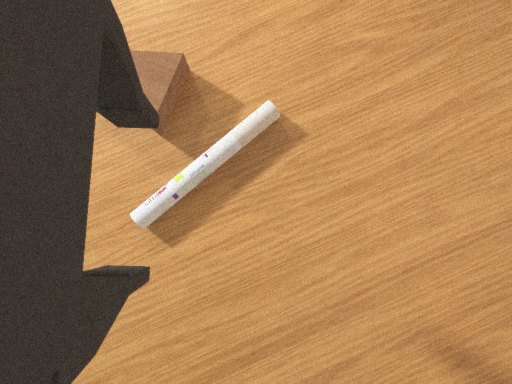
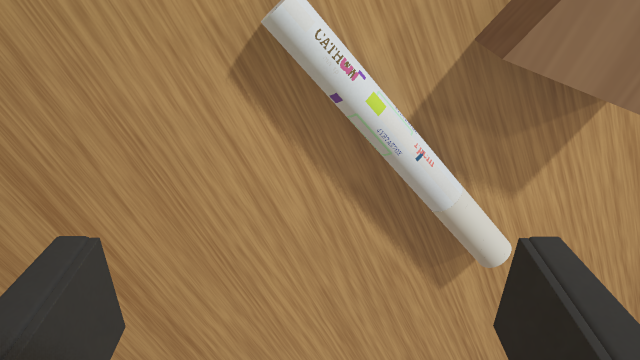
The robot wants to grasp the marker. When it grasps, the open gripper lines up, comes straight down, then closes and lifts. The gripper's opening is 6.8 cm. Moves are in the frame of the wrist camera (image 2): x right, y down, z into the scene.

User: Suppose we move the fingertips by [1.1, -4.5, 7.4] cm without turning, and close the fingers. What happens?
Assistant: The fingers miss it, and close on air.

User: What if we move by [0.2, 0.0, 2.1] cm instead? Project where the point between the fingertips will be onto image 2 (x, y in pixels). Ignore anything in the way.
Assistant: [321, 260]

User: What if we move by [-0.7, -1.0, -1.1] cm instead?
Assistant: [265, 231]

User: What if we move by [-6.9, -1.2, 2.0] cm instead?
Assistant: [0, 208]

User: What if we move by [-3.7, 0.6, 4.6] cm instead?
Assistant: [181, 265]

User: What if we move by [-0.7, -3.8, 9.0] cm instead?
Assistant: [298, 128]

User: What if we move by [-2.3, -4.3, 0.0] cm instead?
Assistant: [180, 36]

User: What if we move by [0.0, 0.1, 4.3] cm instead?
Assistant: [314, 248]
